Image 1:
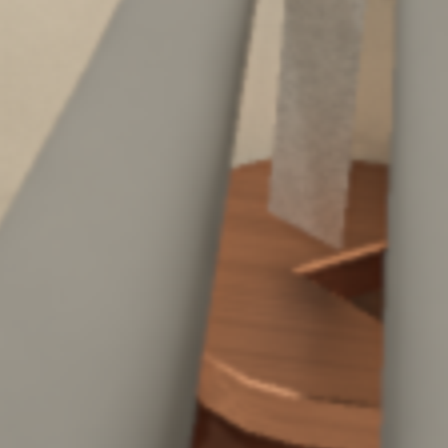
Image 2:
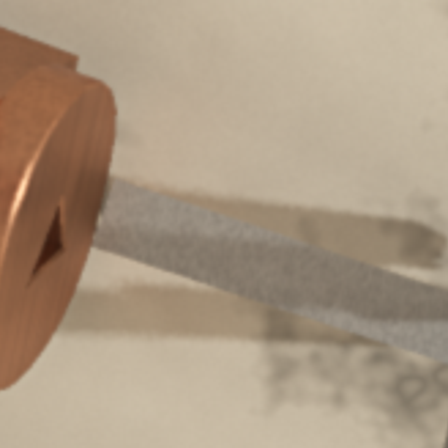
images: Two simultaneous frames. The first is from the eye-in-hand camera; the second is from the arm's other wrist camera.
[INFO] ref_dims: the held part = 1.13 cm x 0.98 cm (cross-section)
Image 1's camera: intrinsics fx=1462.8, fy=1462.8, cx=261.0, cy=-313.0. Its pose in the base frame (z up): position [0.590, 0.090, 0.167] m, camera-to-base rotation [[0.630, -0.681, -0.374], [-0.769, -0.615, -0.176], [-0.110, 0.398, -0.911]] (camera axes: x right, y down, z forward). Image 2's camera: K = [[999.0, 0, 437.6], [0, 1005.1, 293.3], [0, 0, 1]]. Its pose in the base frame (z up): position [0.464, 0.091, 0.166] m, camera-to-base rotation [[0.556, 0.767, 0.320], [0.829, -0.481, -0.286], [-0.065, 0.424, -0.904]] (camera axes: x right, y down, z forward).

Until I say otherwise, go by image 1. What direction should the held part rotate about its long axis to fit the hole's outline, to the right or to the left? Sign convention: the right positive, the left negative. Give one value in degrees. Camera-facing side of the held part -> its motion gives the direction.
-1

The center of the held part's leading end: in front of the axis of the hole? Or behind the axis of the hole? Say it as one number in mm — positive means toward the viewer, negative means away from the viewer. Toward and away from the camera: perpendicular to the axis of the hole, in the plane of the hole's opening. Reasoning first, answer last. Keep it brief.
Image 1: tip at (317, 216), hole at (361, 277)
Image 2: tip at (106, 214), hole at (52, 243)
Let g be the gap along the axis, d the offset away from image 1's camera, and s the offset to the right in image 1
s ≈ -6.5 mm
In image 1 it looks 6.5 mm out along the axis: 0.7 g + 0.71 d + 0.02 s = 6.5
In image 2 it looks 6.0 mm out along the axis: 0.96 g + 0.24 d + 0.13 s = 6.0
Solving: g = 6.4 mm, d = 3.1 mm
So: -3.1
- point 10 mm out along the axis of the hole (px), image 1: (368, 219)
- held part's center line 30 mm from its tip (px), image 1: (335, 22)
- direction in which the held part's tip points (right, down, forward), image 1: [-0.06, 0.93, 0.36]
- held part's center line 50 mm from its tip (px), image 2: (403, 313)
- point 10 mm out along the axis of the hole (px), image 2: (113, 265)
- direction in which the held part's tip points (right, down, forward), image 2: [-0.94, -0.32, -0.13]
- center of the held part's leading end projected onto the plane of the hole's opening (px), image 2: (68, 200)
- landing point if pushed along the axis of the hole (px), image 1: (314, 253)
